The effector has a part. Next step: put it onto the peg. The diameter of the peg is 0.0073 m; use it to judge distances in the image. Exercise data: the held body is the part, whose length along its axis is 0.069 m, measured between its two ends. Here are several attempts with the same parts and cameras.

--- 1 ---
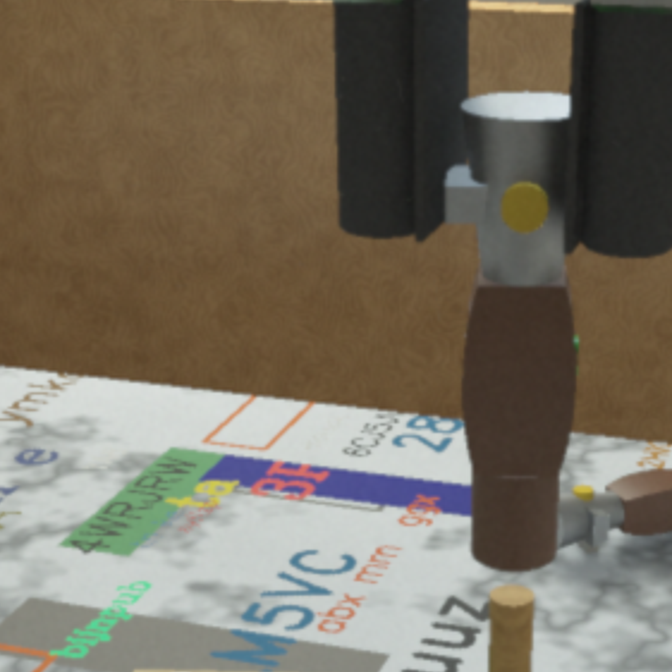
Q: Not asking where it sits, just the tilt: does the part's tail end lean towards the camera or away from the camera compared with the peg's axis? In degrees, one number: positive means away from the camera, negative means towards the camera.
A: 0
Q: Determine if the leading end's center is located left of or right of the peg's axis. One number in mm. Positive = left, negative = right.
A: 0
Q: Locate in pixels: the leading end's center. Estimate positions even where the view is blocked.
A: (513, 553)
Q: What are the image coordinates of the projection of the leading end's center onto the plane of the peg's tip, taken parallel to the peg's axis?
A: (512, 595)

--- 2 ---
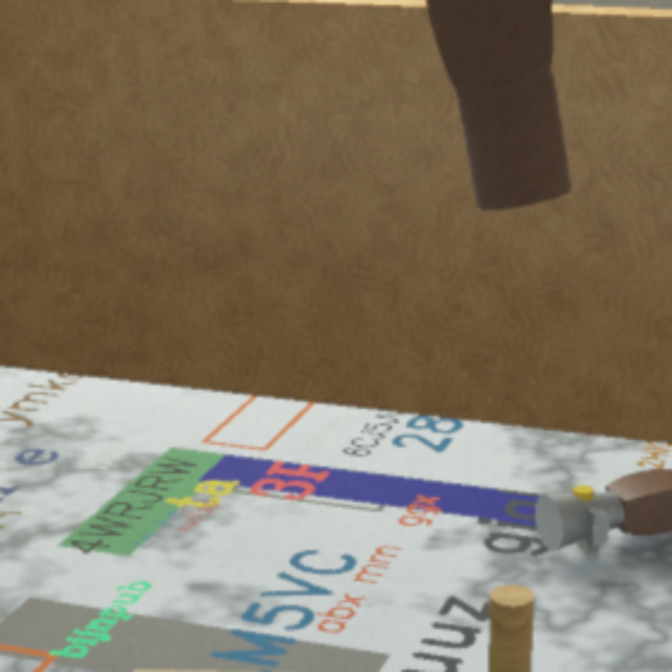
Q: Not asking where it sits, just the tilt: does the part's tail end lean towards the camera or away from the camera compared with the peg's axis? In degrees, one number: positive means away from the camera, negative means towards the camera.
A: 6
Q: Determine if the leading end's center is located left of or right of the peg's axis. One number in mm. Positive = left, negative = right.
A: 0
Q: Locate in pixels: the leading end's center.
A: (524, 199)
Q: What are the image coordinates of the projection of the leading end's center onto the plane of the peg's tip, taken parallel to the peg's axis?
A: (512, 594)

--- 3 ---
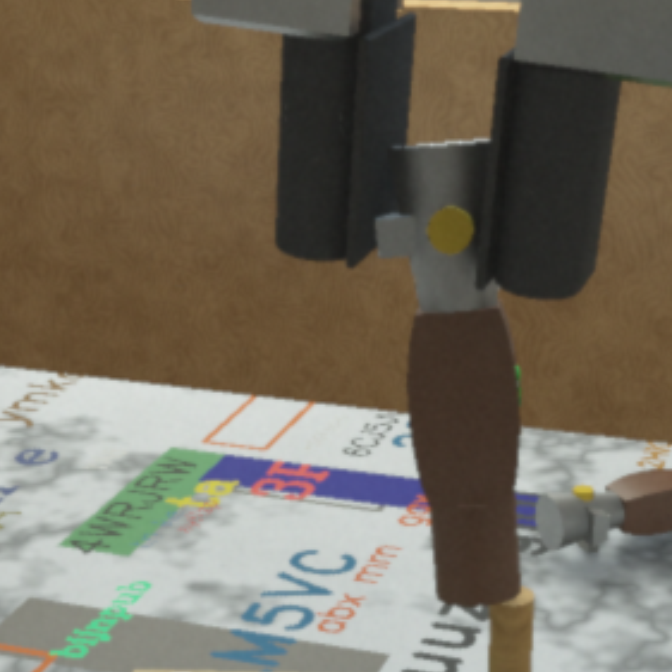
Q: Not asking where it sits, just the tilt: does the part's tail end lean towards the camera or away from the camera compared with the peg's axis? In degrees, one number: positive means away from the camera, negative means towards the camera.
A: 12
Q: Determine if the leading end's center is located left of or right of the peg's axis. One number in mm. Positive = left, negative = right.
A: 5
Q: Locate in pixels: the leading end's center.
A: (478, 594)
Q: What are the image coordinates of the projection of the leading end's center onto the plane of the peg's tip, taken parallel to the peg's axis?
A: (478, 603)
